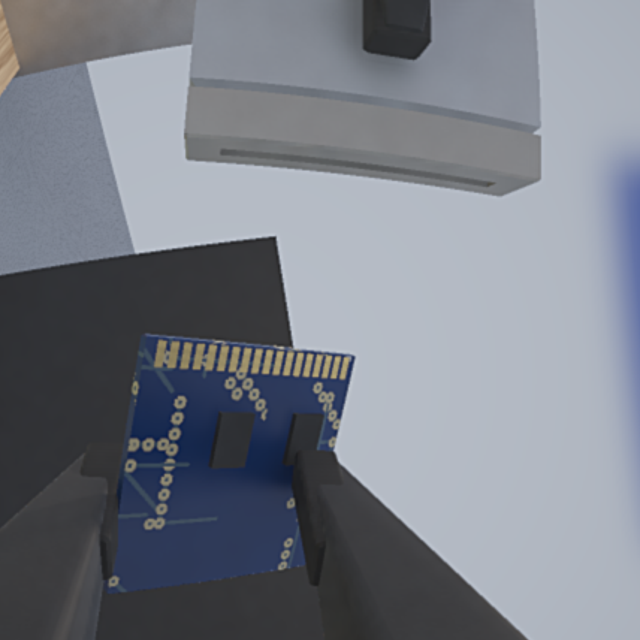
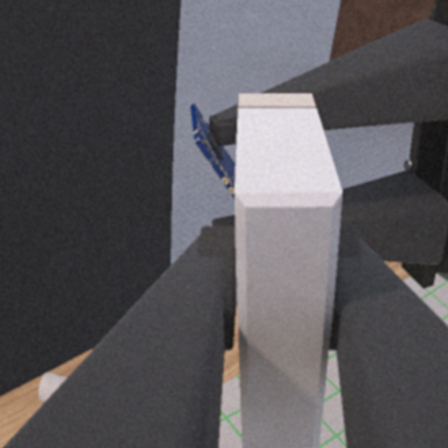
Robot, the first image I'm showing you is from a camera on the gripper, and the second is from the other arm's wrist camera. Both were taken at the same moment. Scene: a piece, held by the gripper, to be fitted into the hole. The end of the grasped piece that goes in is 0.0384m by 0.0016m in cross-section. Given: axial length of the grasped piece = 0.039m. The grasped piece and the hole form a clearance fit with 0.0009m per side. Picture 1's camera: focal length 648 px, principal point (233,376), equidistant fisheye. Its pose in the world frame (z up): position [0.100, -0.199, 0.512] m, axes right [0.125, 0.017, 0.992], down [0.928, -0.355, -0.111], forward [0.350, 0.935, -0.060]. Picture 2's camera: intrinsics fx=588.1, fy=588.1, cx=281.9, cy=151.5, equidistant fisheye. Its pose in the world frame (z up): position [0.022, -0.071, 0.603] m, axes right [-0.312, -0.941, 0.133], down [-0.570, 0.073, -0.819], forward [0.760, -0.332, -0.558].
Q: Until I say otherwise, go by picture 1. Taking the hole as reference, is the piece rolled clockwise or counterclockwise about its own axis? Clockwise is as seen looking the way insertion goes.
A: clockwise

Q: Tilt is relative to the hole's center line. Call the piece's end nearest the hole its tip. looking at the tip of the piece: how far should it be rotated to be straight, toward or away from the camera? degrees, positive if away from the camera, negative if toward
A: +6°

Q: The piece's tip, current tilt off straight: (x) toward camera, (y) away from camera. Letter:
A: x

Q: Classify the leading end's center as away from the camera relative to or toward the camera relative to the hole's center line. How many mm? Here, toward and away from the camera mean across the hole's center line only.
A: away, 5 mm

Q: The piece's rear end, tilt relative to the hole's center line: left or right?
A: left

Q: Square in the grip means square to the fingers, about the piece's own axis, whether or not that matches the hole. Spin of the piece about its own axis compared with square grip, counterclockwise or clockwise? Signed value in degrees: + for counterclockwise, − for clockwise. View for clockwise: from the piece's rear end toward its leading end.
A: -31
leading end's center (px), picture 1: (260,345)
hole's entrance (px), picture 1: (362,166)
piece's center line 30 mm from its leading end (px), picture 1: (223,530)
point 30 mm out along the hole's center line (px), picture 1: (349,378)
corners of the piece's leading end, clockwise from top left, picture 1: (142,333), (349,353), (355,355), (147,336)
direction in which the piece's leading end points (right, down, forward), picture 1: [0.19, -0.96, -0.19]
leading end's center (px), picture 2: (239,201)
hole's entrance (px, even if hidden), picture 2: (273,212)
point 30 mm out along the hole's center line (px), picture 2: (268,151)
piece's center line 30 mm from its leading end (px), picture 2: (228,163)
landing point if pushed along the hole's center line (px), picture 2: (238,262)
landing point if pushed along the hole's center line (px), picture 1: (272,168)

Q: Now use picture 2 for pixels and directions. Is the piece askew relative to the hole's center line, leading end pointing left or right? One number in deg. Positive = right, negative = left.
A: 7
